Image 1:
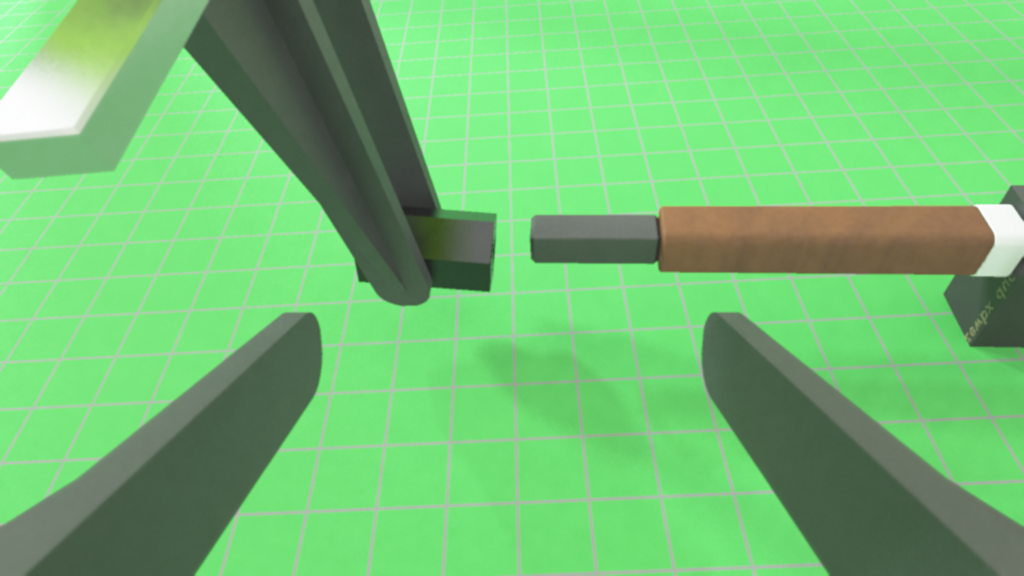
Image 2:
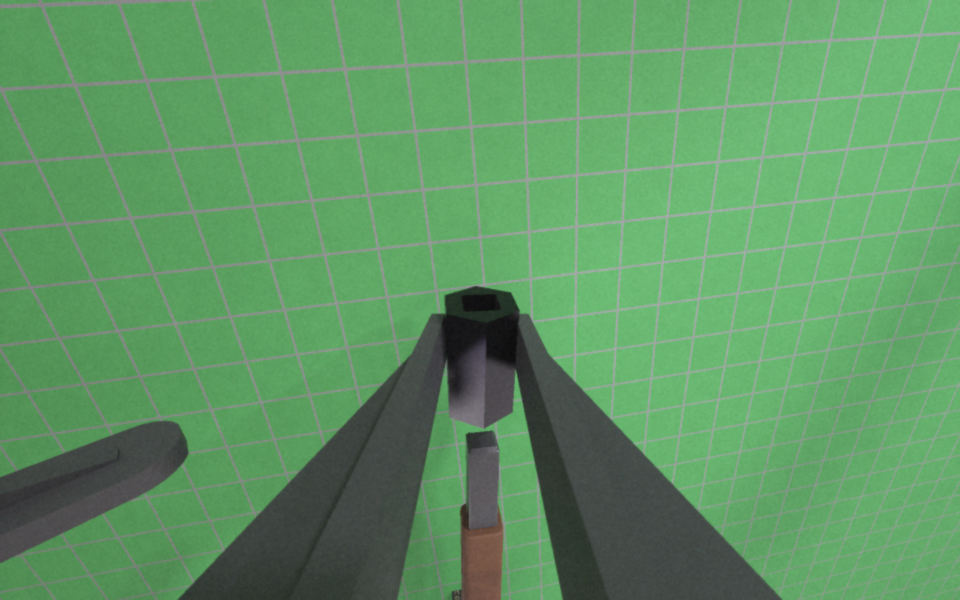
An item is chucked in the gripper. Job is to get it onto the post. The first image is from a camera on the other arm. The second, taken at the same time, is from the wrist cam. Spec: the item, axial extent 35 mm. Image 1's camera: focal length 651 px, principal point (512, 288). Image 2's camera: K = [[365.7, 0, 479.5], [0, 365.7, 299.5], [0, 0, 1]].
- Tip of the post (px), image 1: (530, 238)
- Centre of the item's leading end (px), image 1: (493, 252)
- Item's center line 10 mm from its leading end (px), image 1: (456, 249)
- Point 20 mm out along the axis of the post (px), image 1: (455, 238)
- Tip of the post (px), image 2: (482, 439)
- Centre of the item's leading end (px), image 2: (479, 403)
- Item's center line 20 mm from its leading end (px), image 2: (479, 349)
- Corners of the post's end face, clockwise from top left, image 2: (468, 431), (492, 429), (497, 447), (471, 449)
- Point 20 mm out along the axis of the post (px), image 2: (482, 383)
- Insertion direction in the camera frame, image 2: [-0.01, 0.94, 0.35]
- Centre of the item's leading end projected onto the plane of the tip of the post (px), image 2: (478, 429)
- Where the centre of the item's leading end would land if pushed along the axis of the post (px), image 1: (531, 252)
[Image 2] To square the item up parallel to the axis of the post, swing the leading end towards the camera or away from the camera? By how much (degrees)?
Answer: 6 degrees towards
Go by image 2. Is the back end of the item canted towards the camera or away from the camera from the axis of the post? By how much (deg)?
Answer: 6 degrees towards
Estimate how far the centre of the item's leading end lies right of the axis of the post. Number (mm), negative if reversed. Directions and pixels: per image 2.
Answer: -1
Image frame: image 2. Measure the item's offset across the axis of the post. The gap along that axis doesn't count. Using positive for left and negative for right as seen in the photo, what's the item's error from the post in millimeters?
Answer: +1 mm
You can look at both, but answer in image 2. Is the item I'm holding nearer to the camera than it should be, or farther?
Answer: It's farther than it should be.
